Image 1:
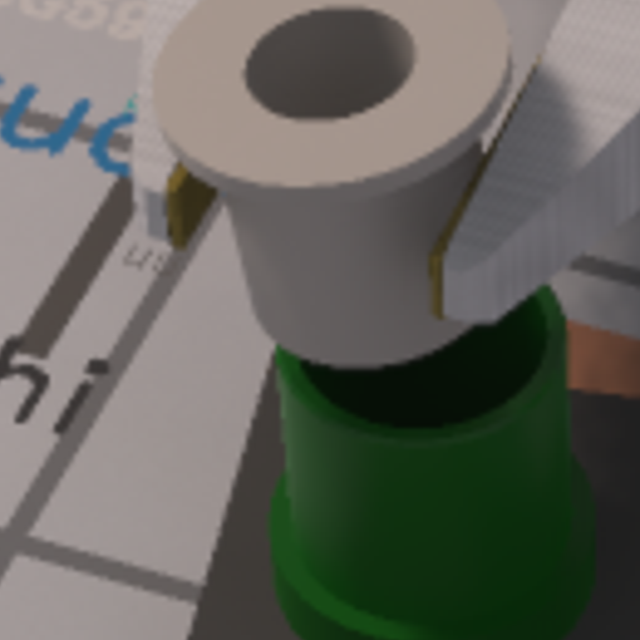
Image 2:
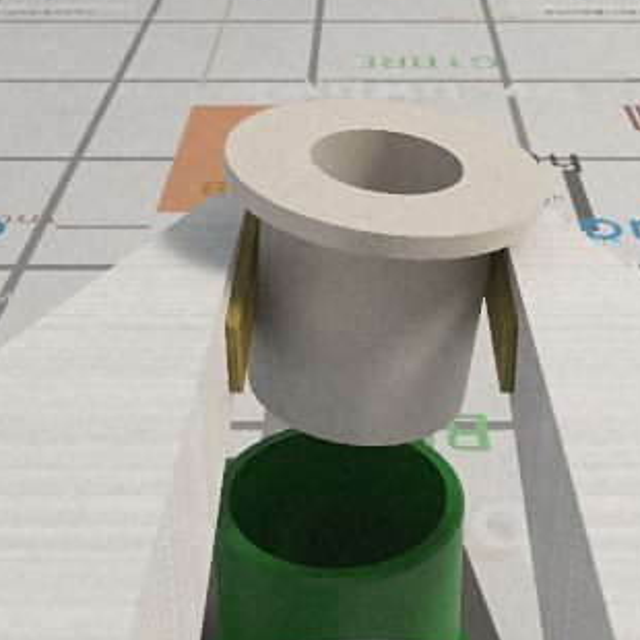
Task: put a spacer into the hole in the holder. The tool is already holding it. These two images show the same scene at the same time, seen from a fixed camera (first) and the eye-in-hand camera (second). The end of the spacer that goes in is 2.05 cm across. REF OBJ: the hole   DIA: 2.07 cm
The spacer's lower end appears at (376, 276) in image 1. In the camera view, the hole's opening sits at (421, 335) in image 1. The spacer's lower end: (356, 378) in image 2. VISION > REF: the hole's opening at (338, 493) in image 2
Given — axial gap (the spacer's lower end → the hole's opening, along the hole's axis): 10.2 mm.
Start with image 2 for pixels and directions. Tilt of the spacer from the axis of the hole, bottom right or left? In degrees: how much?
Left, 7 degrees
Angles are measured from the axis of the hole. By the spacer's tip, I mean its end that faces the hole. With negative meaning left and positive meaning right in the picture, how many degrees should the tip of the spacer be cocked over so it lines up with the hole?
7°
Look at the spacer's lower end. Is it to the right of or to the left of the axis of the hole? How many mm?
Right, 1.9 mm
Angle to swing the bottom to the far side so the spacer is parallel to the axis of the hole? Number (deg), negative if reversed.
0
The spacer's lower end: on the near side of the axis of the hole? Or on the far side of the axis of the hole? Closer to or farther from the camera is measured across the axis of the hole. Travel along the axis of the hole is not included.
Far side
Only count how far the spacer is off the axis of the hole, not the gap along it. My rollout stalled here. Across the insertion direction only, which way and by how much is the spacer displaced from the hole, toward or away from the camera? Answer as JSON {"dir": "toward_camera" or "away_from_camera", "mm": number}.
{"dir": "away_from_camera", "mm": 4.0}
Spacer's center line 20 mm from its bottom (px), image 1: (335, 87)
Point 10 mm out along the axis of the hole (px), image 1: (416, 249)
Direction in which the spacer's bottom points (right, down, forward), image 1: [0.11, 0.67, 0.73]
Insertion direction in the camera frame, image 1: [0.00, 0.64, 0.76]
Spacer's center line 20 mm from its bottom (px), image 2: (383, 186)
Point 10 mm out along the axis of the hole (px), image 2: (336, 405)
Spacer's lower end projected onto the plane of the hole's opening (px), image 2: (357, 466)
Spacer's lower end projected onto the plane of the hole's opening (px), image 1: (382, 364)
